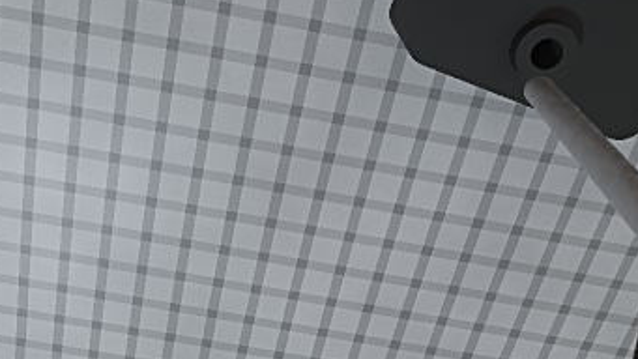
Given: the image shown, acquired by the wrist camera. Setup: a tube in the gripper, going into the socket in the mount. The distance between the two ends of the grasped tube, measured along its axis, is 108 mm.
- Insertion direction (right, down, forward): [0.03, -0.44, 0.90]
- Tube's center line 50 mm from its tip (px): (618, 180)
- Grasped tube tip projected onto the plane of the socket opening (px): (505, 57)
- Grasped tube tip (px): (538, 89)

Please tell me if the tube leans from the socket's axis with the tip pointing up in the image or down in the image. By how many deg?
0°

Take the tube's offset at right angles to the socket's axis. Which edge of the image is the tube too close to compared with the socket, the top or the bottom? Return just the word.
bottom

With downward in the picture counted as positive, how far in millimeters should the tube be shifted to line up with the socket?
-1 mm
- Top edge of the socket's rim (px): (549, 38)

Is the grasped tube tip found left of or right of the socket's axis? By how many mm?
Left, 11 mm

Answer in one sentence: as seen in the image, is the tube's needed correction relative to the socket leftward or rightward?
Its needed correction is rightward.
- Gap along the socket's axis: 28 mm
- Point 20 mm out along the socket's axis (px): (574, 76)
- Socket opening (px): (546, 54)

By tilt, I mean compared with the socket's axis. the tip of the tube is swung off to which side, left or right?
right
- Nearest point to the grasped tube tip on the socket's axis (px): (586, 86)
